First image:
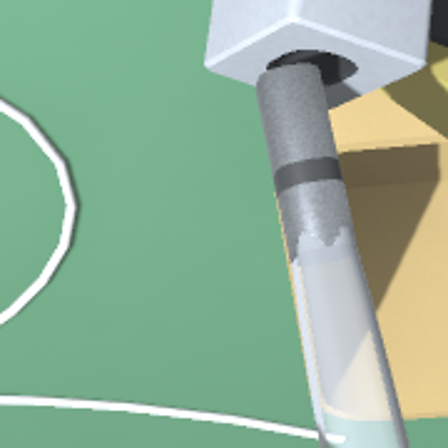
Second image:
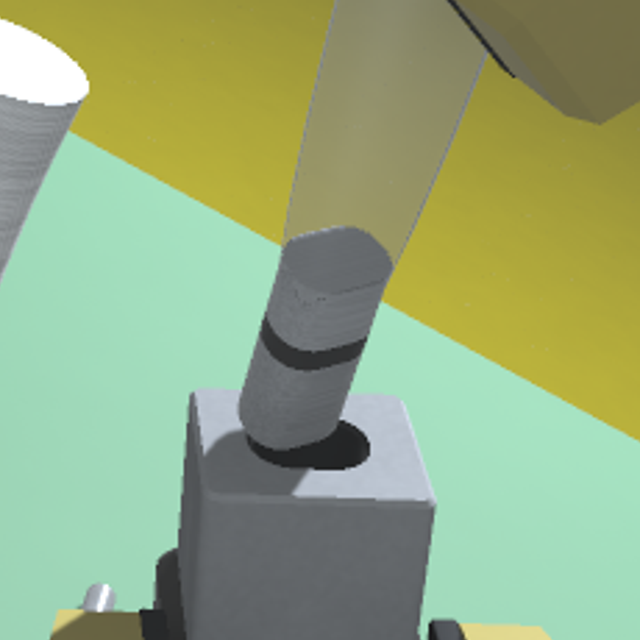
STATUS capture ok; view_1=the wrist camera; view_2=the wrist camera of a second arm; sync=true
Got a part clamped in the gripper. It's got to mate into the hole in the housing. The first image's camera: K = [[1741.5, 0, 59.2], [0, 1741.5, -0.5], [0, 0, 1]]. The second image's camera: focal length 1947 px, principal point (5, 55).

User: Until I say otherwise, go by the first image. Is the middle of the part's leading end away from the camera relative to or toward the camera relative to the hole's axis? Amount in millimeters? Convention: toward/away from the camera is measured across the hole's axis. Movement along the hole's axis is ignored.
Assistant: 0 mm

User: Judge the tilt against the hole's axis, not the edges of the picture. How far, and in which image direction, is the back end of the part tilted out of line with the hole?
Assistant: 17.9° to the right

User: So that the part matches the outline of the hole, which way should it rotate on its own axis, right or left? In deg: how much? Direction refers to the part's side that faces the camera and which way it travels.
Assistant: 25.4° right

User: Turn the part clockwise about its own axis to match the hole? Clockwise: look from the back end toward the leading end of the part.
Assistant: Yes

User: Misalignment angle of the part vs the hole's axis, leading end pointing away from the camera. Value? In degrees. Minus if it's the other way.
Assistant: -4.2
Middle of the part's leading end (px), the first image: (286, 77)
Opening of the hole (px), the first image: (311, 68)
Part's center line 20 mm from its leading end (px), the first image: (332, 298)
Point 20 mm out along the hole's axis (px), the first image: (286, 286)
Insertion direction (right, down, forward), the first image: [0.16, -0.91, 0.39]
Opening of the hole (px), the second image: (308, 441)
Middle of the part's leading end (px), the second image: (287, 416)
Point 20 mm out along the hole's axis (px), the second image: (335, 189)
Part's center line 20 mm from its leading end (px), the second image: (350, 219)
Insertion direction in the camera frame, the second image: [-0.03, 0.93, 0.38]
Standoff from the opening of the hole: 1 mm
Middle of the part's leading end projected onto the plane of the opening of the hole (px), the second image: (285, 428)
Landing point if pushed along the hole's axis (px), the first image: (287, 67)

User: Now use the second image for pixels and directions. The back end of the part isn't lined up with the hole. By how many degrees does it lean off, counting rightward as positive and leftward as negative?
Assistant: +8.2°

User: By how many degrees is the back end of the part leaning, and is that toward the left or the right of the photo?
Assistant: 8.2°, toward the right.
